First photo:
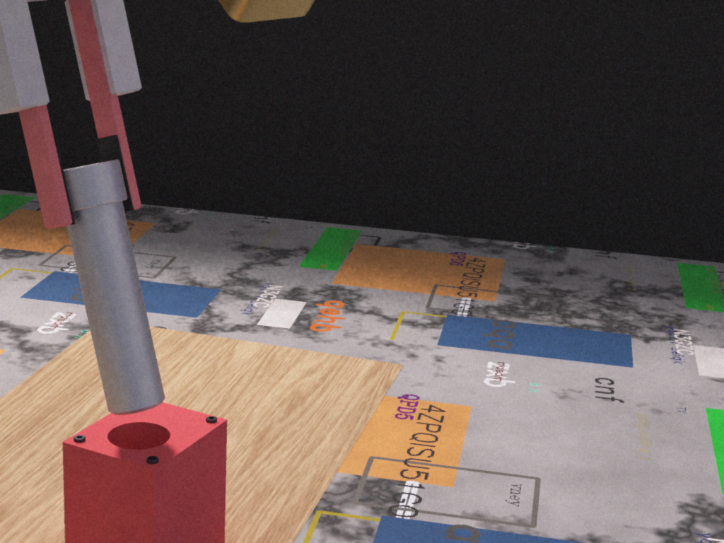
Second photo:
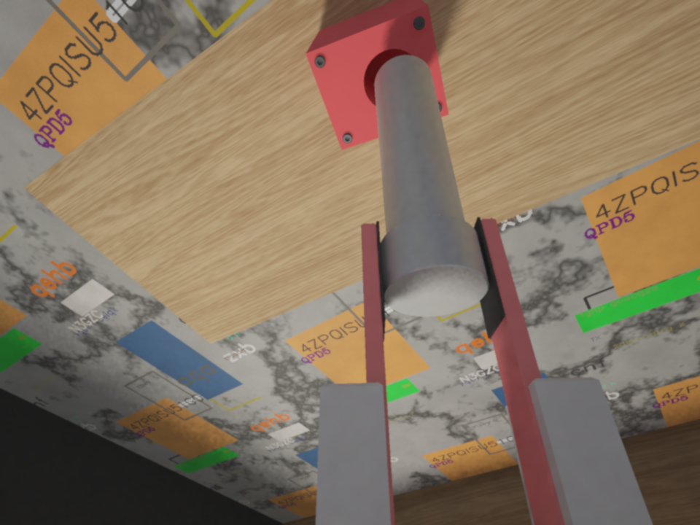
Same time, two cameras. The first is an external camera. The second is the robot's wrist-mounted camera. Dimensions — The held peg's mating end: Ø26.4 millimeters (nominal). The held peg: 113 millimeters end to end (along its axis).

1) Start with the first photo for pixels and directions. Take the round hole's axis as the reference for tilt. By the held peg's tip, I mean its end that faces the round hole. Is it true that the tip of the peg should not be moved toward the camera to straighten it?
Yes
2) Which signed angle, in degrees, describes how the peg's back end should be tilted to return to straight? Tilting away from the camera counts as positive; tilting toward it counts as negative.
-14°
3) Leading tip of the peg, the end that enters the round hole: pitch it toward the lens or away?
Away
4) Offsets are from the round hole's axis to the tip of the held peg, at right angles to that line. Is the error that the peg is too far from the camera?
No
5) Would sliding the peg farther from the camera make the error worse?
No
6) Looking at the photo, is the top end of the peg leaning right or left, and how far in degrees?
Left, 12°
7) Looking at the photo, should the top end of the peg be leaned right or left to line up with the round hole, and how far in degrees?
Right, 12°
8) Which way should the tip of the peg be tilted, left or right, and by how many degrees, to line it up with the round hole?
Left, 12 degrees
